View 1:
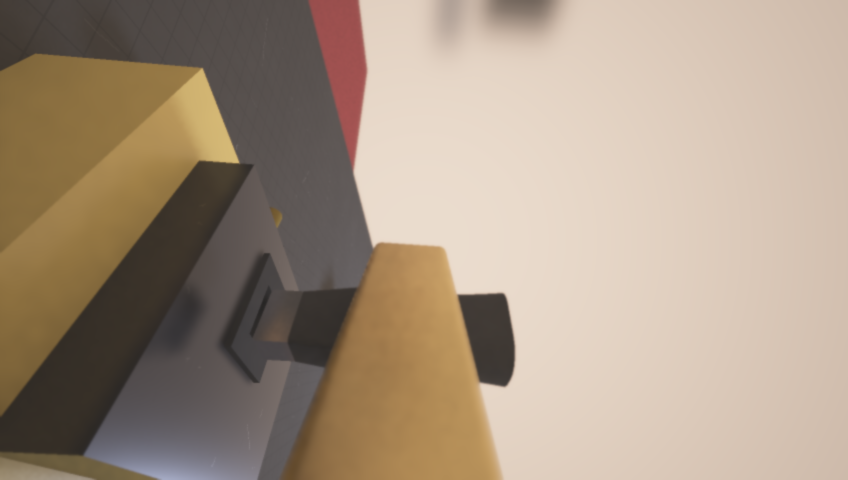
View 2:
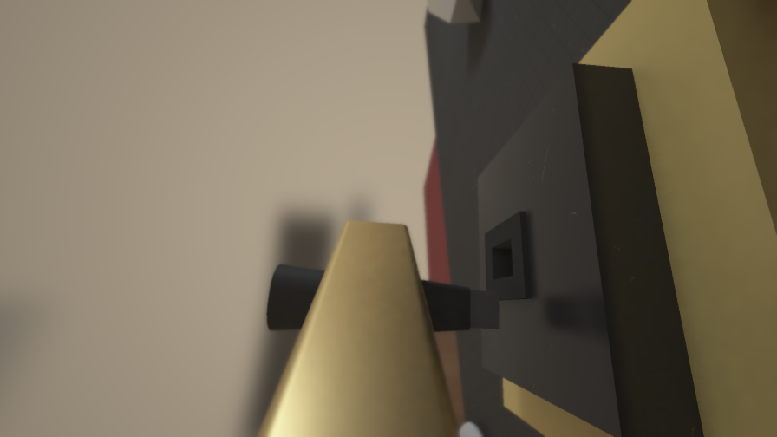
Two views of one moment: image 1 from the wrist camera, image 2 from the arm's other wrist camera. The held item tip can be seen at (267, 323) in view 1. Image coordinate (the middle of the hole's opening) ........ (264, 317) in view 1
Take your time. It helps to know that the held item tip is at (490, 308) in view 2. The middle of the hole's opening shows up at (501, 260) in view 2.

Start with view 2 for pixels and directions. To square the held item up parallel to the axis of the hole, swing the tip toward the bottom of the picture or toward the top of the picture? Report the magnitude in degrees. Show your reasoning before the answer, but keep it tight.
Tip at (490, 308)
50 mm back along its center line: (292, 296)
If it were straight, that would be at (292, 296)
The difference has a component of 0.0 px toward the top of the picture
At about 4.16 px/mm, that's 0.0 / 4.16 = 0.0 mm
Its back end leans asin(0.0 / 50) = 0° that way
Answer: 0°
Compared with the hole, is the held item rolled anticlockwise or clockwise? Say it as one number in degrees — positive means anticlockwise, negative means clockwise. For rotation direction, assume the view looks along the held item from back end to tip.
-3
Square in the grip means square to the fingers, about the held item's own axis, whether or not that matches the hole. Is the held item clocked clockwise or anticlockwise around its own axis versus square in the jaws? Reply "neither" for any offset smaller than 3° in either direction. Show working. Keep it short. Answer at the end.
Across its tip, its midline runs from (490, 292) to (490, 325)
Square in the fingers, that would run from (493, 294) to (487, 322)
So it's rolled about 29° anticlockwise
Answer: Anticlockwise
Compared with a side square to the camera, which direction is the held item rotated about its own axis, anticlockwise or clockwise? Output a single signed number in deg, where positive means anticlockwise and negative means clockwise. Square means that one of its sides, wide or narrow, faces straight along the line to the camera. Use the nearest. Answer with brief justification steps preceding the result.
Across its tip, its midline runs from (490, 292) to (490, 325)
Square to the camera, that would run from (489, 292) to (490, 325)
So it's rolled about 2° clockwise
Answer: -2
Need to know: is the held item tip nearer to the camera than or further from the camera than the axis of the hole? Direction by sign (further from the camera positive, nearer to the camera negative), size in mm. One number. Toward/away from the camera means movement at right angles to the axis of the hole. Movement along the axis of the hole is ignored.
-10.1
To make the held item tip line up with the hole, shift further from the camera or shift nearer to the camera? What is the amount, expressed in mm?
10.1 mm further
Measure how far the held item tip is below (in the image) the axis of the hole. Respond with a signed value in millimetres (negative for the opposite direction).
13.1
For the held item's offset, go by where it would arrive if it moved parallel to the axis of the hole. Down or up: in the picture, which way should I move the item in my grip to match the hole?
up
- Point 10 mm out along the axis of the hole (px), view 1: (302, 320)
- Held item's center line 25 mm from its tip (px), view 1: (380, 330)
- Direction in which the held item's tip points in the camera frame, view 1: [-1.00, -0.07, -0.04]
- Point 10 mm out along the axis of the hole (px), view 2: (467, 258)
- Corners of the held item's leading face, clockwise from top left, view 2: (482, 292), (499, 292), (500, 328), (482, 322)
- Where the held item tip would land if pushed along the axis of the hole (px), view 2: (517, 310)
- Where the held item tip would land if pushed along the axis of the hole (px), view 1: (234, 321)
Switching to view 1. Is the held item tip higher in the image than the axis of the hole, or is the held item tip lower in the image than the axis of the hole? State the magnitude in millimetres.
1.4 mm lower
